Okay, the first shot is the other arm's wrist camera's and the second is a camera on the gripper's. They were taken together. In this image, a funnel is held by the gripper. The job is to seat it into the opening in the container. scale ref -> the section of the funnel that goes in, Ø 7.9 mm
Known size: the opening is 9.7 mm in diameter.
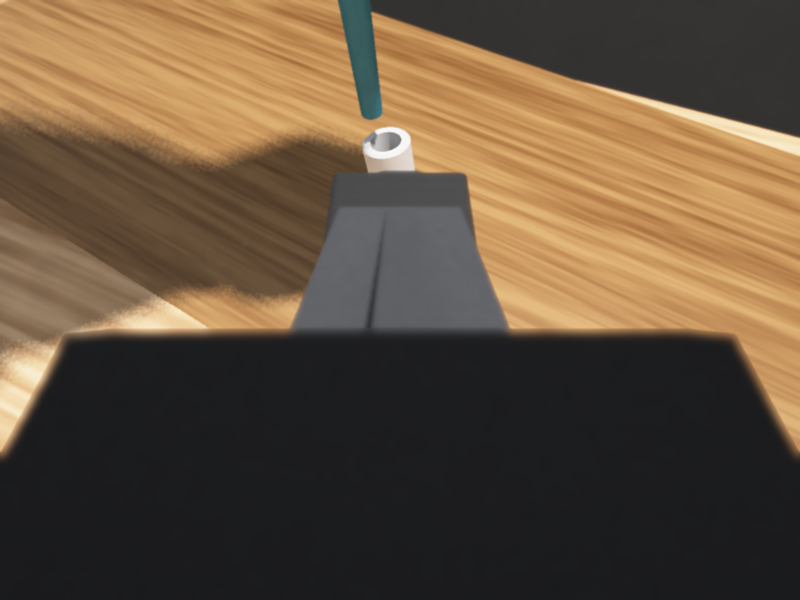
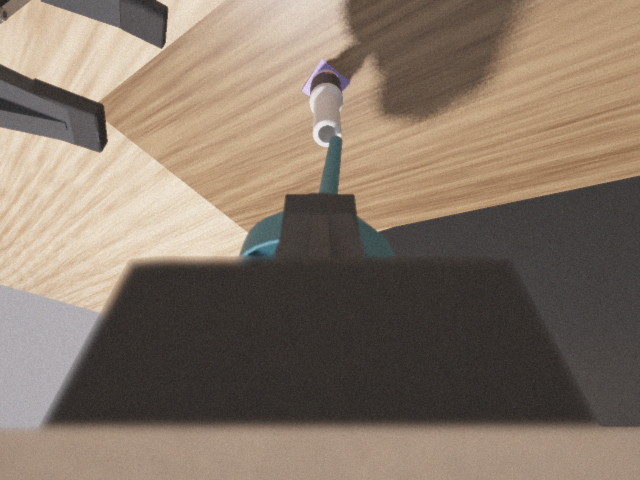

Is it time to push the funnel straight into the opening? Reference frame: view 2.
No. Swing the funnel's back end 7° to the right, pivoting on its tip. Move the funnel 4.0 mm to the left. Then push it straight in.
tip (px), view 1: (371, 112)
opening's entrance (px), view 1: (385, 141)
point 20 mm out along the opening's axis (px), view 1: (373, 78)
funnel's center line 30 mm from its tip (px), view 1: (355, 7)
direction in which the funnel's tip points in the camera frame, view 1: [0.08, 0.51, 0.86]
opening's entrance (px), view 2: (327, 134)
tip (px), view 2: (335, 141)
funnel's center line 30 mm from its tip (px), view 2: (330, 180)
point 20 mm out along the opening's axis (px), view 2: (328, 157)
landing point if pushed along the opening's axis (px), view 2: (335, 132)
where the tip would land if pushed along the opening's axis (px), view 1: (377, 136)
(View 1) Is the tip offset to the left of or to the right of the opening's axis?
left
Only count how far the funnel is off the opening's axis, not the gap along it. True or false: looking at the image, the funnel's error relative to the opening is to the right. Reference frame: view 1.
False
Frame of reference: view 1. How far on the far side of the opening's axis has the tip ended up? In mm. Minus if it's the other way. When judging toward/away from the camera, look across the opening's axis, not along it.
3.4
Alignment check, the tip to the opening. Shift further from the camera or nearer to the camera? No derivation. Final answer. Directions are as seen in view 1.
nearer
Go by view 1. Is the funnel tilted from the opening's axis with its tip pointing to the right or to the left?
left
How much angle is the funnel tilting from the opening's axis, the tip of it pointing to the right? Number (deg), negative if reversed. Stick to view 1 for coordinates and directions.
-2
